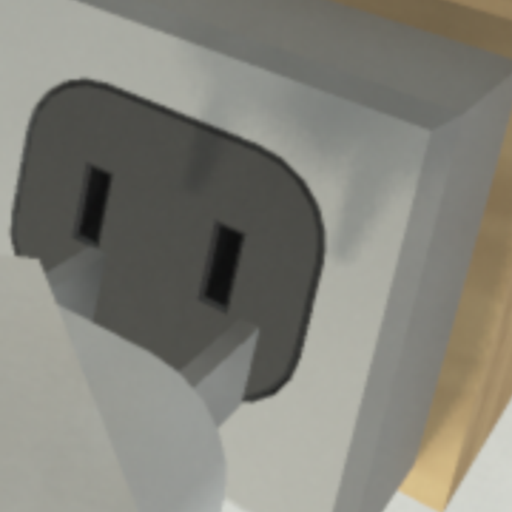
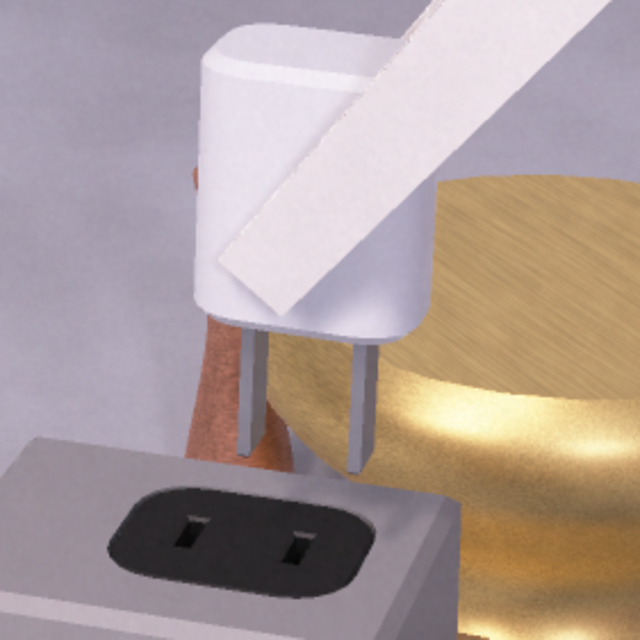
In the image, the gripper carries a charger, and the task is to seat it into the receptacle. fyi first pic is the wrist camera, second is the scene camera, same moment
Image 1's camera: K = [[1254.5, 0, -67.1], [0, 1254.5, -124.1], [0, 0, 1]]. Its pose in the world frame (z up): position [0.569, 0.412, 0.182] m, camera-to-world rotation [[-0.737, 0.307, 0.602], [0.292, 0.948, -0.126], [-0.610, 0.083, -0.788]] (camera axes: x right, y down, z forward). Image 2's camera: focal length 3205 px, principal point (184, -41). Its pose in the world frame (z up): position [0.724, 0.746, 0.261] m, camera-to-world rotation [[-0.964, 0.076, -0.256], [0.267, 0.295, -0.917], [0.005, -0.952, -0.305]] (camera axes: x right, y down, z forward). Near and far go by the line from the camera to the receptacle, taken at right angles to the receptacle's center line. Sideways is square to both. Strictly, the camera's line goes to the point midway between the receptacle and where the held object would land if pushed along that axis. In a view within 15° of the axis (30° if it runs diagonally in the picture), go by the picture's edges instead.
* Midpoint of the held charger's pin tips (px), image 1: (165, 320)
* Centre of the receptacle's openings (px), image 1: (154, 235)
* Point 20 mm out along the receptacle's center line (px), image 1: (27, 318)
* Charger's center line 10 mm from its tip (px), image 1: (101, 370)
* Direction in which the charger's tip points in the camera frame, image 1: [0.59, -0.06, 0.80]
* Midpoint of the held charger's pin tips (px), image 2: (305, 455)
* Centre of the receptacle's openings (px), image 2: (242, 540)
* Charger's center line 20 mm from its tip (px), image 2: (312, 290)
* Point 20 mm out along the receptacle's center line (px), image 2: (244, 380)
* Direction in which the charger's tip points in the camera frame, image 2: [-0.03, 0.96, 0.29]
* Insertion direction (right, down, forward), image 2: [-0.01, 0.95, 0.30]
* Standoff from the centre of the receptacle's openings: 11.7 mm
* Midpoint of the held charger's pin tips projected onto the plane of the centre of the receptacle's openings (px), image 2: (303, 548)
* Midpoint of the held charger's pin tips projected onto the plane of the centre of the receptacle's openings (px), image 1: (230, 270)

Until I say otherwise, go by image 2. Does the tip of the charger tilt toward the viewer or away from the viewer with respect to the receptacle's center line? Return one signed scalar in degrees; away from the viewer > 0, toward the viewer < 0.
-1

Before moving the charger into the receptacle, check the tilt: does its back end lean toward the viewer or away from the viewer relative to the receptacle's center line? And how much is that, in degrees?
1° away

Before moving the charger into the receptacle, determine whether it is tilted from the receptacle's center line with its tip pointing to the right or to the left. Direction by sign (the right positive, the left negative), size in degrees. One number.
-1

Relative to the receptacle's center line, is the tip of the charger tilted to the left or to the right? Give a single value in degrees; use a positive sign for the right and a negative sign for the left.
-1

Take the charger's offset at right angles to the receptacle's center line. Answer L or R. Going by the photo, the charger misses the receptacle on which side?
R

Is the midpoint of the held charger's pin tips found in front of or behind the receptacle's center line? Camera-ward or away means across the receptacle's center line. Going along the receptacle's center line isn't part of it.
In front

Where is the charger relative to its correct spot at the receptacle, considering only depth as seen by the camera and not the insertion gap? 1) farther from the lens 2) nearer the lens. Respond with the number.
2

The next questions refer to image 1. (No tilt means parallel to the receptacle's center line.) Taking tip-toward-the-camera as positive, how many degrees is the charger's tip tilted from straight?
-2 degrees

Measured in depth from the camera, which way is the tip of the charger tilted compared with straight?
Away from the camera
